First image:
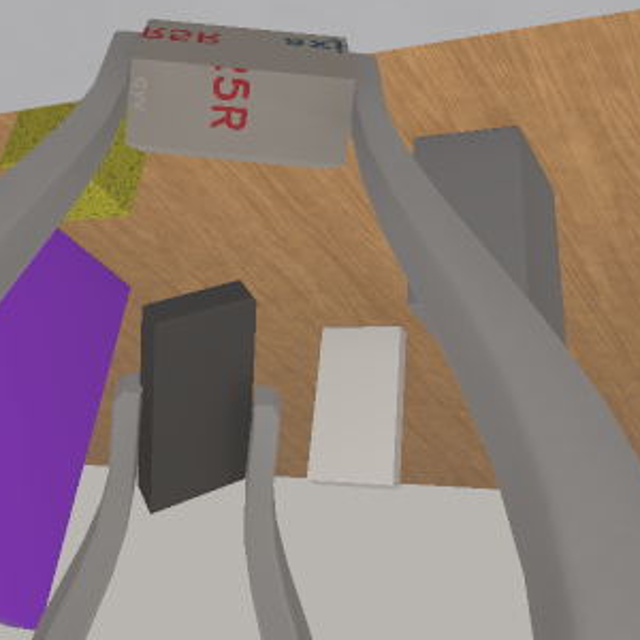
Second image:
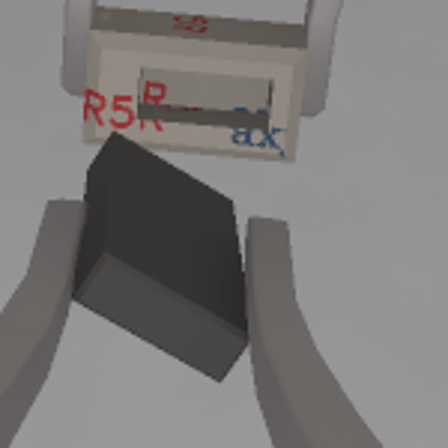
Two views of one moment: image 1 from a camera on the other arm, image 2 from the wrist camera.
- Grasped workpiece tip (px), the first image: x=199, y=300
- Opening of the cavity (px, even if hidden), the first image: x=247, y=142
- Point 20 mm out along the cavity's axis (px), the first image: x=236, y=254
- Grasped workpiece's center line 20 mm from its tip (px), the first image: x=196, y=405
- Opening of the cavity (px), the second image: x=204, y=99
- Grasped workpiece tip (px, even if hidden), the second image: x=160, y=183
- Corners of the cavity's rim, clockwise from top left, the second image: x=140, y=67, x=273, y=79, x=268, y=131, x=136, y=119
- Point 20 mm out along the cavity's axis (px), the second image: x=203, y=147
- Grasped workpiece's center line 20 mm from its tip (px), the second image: x=161, y=252
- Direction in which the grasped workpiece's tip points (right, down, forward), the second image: [-0.02, -0.24, 0.97]
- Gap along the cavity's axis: 30.1 mm
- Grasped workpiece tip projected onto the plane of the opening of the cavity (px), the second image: x=169, y=104
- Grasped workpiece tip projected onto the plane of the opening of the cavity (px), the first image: x=214, y=135
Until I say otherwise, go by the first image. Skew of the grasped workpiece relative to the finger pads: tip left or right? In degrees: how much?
3.0° left
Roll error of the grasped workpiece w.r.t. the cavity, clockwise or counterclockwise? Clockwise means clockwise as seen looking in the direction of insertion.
Clockwise
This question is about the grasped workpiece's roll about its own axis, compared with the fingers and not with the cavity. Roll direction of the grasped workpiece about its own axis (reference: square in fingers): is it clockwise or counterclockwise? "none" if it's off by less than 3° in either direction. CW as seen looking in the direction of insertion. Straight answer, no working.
Clockwise
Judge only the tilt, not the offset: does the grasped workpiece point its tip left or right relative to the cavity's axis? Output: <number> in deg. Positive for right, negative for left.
-3.0
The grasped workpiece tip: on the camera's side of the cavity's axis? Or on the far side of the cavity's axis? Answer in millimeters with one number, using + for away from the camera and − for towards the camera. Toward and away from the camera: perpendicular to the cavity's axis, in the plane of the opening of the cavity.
1.5
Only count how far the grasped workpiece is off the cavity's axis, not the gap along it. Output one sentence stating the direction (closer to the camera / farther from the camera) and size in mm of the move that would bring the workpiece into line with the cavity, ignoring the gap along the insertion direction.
Move it 1.5 mm closer to the camera.
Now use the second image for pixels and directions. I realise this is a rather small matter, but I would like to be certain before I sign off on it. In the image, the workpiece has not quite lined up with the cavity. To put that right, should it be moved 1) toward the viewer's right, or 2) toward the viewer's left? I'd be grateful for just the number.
1
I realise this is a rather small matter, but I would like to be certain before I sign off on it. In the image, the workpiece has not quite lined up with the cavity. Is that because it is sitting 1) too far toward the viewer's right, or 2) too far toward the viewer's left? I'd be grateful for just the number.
2
